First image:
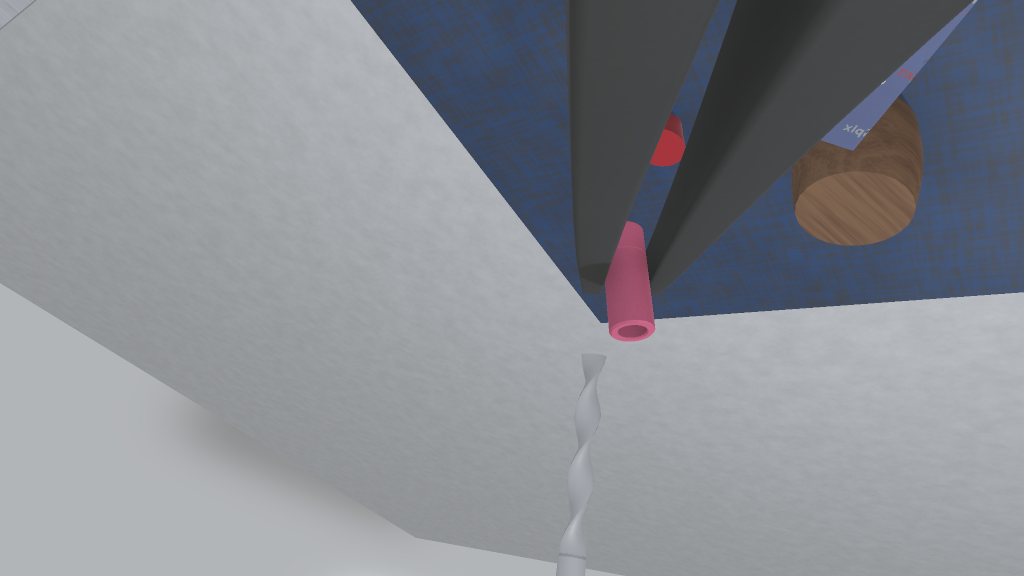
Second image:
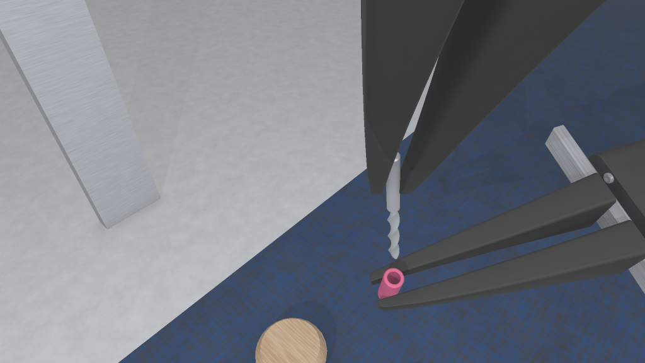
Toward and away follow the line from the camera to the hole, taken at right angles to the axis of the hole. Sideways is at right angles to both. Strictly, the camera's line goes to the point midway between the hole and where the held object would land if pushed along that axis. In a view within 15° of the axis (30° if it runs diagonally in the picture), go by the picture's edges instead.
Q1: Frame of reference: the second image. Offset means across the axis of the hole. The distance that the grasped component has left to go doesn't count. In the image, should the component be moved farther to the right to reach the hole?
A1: Yes
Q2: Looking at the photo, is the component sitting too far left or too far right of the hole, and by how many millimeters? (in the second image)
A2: Too far left, 3.7 mm
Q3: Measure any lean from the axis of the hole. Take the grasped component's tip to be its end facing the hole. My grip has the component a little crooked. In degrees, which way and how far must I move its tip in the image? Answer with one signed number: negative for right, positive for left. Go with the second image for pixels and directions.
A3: 10°
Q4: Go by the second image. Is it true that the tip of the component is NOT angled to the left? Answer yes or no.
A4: yes
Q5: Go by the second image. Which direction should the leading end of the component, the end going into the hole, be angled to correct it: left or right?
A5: left
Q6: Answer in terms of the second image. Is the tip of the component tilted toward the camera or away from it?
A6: toward
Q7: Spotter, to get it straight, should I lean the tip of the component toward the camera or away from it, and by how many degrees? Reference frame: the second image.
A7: Away from the camera, 3°
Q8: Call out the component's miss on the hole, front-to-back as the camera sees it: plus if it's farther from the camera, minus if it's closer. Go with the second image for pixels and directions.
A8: +7.3 mm
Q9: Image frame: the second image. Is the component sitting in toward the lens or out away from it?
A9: out
